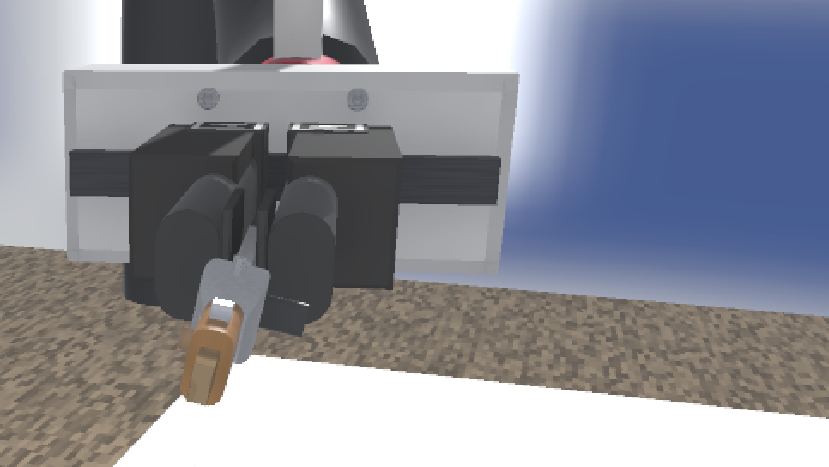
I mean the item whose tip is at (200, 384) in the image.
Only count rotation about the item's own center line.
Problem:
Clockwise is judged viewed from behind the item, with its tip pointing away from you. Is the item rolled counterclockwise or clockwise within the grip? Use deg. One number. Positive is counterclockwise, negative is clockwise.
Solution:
11
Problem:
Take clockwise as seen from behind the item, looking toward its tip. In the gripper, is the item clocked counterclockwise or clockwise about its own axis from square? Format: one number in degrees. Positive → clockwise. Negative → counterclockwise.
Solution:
-11
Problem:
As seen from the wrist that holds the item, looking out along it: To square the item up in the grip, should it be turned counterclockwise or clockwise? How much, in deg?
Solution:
11° clockwise
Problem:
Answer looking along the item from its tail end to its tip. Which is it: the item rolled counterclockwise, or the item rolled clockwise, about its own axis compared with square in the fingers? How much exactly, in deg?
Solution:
11° counterclockwise
